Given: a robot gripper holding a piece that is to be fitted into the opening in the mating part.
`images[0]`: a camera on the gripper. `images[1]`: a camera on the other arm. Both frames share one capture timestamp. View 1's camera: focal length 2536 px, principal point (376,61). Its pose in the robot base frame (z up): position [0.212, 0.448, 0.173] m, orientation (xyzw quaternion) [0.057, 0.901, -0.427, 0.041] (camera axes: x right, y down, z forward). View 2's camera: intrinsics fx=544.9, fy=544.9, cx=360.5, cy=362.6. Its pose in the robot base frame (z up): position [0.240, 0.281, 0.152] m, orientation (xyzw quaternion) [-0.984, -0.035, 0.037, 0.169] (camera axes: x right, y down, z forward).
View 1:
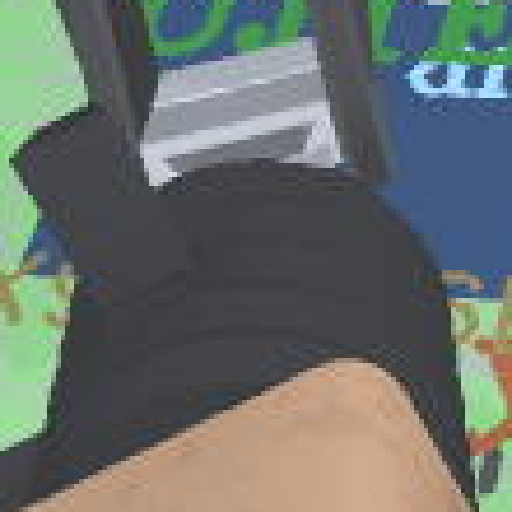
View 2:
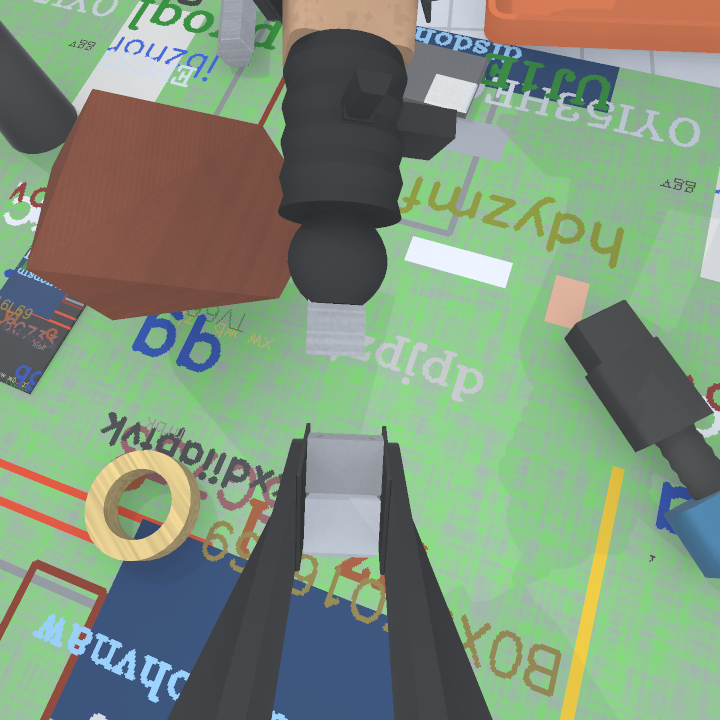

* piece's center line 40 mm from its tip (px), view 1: (256,443)
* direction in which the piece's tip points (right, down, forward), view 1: [-0.03, -0.30, 0.95]
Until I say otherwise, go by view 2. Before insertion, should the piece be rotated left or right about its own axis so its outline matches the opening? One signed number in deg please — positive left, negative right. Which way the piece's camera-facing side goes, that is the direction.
+13.3
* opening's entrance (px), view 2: (345,436)
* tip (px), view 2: (334,355)
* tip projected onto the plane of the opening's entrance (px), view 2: (330,437)
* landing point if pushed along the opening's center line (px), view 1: (273,127)
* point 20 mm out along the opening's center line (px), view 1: (228,234)
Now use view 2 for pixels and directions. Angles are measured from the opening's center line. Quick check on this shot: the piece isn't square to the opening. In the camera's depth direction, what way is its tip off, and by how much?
Toward the camera, 3.9°
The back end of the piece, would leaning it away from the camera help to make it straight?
No
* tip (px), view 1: (266,187)
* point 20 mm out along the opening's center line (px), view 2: (350,334)
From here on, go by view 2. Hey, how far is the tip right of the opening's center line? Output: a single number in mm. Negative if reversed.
-2.9
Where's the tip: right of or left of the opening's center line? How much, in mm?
left, 2.9 mm
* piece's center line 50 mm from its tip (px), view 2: (345,88)
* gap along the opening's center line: 16.0 mm
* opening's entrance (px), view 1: (241,154)
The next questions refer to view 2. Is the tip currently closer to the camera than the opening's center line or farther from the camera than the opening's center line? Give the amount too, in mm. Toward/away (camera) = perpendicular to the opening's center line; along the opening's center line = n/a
closer, 1.4 mm
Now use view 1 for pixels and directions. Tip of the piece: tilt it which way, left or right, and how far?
1.7° to the right
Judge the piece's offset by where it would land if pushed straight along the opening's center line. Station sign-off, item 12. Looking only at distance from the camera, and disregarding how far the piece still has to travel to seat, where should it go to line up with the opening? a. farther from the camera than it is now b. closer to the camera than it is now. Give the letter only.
a
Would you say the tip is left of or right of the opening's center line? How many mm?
right, 2.1 mm
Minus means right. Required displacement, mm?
2.1 mm
